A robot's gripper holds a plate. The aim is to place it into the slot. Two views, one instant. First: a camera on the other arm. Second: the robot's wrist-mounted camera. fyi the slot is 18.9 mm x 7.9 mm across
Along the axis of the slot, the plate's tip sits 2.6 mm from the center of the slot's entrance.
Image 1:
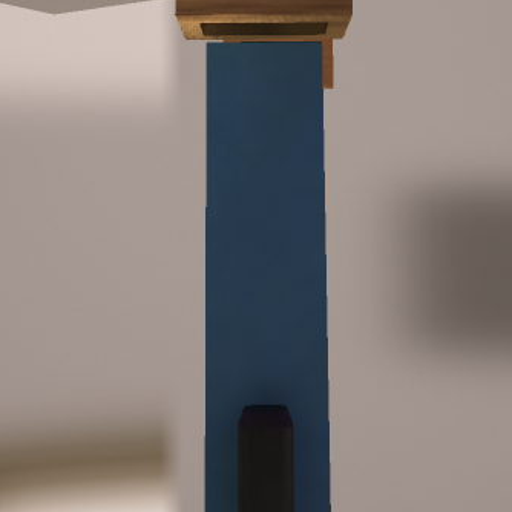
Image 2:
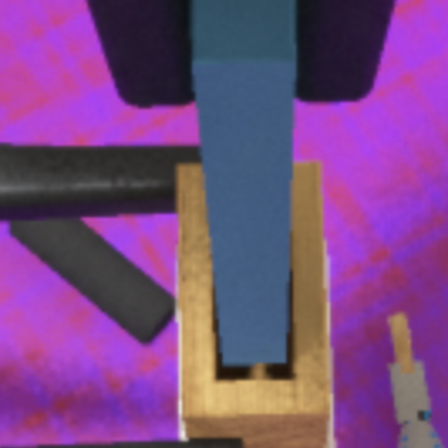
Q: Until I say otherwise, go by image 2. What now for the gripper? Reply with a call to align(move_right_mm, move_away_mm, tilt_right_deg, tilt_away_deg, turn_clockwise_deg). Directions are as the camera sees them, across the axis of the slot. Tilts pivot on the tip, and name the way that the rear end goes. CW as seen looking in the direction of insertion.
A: align(0.0, 0.0, 0, 0, 0)

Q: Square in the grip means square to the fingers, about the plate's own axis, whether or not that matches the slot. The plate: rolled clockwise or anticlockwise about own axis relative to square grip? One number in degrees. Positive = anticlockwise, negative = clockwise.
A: 0

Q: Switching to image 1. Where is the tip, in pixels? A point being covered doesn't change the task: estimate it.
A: (264, 45)

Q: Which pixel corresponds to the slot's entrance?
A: (264, 29)

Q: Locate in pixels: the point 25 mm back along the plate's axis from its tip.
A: (265, 212)

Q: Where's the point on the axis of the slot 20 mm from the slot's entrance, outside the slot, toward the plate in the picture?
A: (265, 161)

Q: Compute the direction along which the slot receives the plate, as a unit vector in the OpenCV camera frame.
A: [-0.01, -0.99, 0.15]

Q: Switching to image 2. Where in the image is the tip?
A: (252, 277)

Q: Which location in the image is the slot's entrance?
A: (252, 285)

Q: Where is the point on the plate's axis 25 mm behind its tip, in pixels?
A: (249, 190)

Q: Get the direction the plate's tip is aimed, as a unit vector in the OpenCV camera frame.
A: [0.00, 0.22, 0.98]

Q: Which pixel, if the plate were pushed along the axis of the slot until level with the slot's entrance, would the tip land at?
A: (252, 285)

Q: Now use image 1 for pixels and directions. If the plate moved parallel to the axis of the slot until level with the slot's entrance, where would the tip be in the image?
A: (264, 29)
